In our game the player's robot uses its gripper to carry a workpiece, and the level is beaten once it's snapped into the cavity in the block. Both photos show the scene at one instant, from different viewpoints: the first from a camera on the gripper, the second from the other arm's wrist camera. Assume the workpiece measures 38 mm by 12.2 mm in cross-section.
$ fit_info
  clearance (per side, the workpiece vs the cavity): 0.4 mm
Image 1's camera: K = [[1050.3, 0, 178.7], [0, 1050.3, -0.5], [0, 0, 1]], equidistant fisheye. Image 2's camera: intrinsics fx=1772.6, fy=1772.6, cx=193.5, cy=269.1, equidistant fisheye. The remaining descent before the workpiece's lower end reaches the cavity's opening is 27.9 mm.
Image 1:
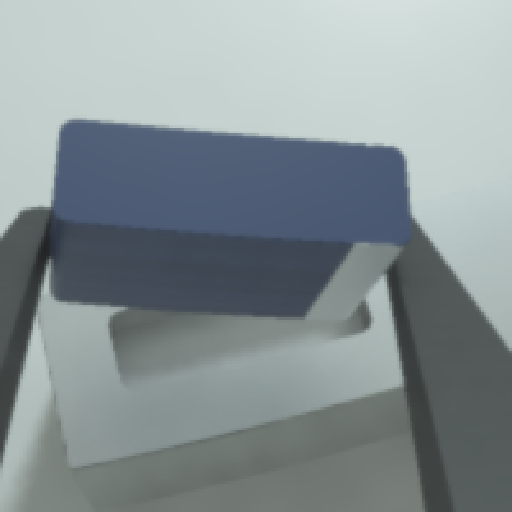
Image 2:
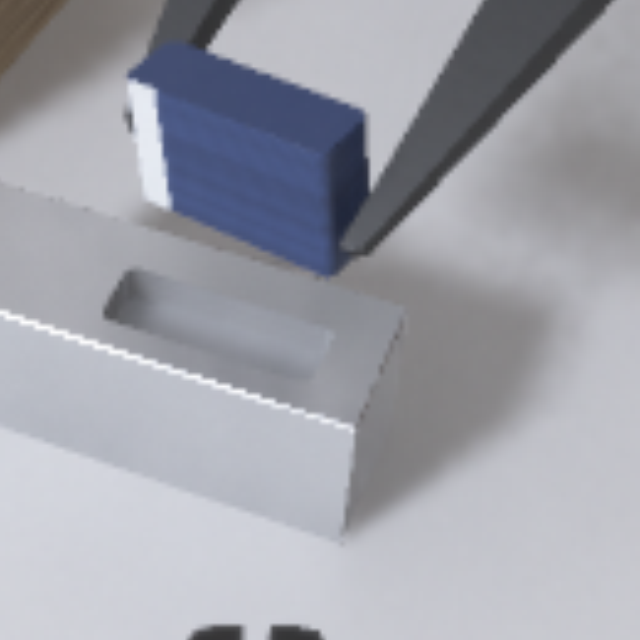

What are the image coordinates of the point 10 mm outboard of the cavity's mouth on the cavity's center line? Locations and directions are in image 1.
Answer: (241, 299)
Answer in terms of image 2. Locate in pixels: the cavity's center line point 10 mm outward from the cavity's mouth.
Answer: (217, 285)
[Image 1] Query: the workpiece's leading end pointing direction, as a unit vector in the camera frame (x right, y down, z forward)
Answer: [-0.12, 0.59, 0.80]
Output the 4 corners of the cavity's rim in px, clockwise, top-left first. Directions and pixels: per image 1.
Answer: (105, 314), (349, 254), (376, 329), (123, 393)
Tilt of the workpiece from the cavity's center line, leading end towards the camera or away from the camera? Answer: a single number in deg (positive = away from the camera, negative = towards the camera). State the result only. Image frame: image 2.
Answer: -6
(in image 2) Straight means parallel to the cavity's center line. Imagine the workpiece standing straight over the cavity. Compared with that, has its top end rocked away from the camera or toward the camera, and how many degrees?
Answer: Away from the camera, 6 degrees.
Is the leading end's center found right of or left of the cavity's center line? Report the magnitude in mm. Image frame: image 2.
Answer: right, 6 mm
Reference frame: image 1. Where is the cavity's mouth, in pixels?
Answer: (240, 323)
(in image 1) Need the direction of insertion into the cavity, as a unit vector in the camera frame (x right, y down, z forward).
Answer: [0.03, 0.61, 0.79]
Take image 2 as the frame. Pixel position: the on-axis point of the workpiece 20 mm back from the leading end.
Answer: (245, 116)
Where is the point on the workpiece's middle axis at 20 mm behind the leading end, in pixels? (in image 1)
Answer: (230, 200)
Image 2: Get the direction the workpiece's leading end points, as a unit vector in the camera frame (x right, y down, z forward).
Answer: [0.10, 0.74, 0.67]
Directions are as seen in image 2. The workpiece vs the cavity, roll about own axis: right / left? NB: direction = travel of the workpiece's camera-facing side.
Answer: left
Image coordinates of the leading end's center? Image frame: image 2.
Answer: (255, 216)
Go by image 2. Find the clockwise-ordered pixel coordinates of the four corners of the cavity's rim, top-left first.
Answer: (128, 265), (335, 330), (310, 385), (98, 317)
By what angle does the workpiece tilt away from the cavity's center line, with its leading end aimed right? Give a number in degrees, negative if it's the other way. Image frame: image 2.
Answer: 6
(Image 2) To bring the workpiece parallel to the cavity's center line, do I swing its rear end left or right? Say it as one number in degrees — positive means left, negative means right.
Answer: -6
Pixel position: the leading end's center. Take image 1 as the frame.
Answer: (204, 268)
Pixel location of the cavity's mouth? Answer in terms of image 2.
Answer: (216, 324)
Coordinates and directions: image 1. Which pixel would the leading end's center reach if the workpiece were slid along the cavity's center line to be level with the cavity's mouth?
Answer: (206, 341)
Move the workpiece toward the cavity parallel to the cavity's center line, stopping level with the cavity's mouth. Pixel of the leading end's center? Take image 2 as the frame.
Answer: (250, 327)
